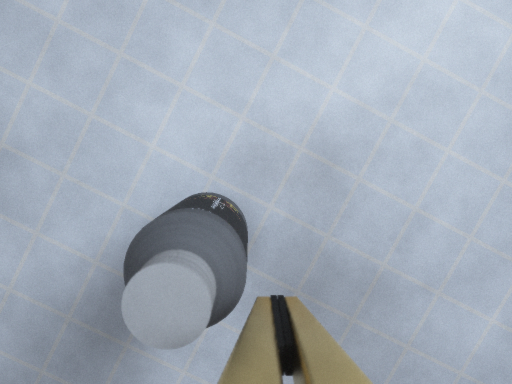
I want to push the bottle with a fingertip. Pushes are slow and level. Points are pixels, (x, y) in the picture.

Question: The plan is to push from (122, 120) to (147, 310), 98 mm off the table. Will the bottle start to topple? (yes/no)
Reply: yes
